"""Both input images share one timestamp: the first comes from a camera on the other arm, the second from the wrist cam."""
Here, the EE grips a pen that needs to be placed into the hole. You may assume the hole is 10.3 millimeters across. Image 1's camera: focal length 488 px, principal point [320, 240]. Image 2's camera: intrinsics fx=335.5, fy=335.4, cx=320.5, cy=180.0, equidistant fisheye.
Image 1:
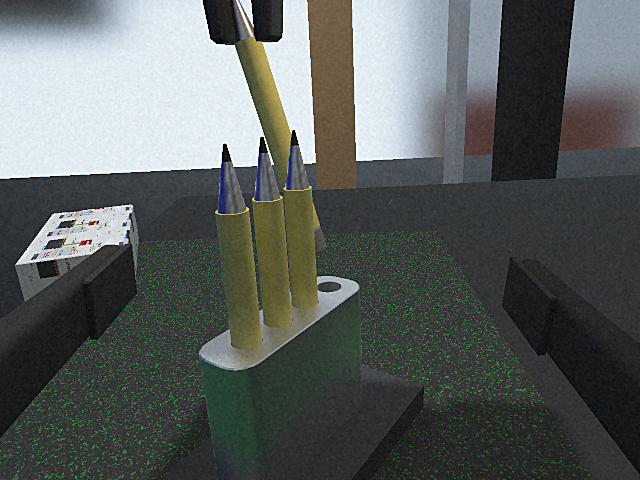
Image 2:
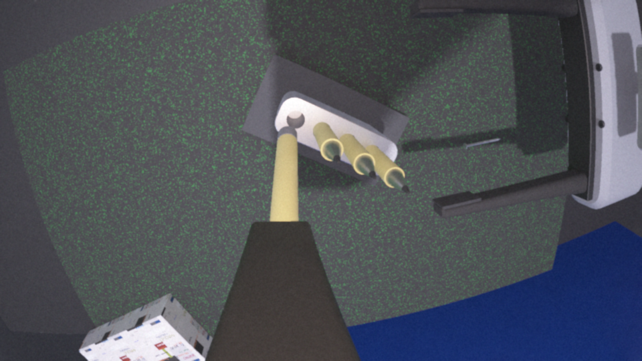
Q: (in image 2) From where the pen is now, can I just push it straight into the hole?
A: Not yet. Swing the pen's rear end 15° up in the image, pivoting on its leading end. Shift the pen 4.5 mm right and 5.4 mm up in the image. Then push it straight in.
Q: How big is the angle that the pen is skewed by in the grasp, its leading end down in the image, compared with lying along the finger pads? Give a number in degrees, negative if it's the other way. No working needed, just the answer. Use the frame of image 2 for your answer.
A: -15
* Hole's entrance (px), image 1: [328, 286]
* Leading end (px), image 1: [315, 252]
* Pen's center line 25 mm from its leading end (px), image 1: [296, 193]
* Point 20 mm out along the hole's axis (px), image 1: [326, 239]
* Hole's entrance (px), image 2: [295, 119]
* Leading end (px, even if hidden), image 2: [287, 133]
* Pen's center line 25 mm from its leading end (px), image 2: [286, 158]
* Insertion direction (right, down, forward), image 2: [-0.10, -0.32, 0.94]
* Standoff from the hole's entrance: 13.0 mm
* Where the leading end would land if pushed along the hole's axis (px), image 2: [287, 129]
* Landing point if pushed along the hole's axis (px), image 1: [317, 281]
